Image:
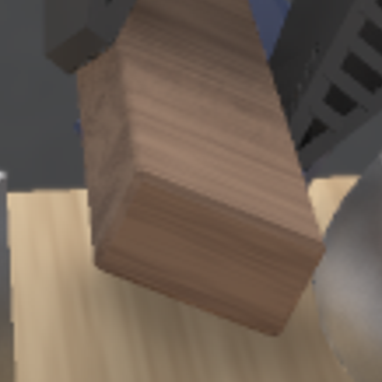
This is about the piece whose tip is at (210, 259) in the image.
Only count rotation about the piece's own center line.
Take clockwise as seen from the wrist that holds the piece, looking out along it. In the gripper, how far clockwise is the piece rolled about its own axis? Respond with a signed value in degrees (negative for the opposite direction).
15

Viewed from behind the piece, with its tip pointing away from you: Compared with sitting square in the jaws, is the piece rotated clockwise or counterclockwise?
Clockwise

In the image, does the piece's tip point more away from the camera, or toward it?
Toward
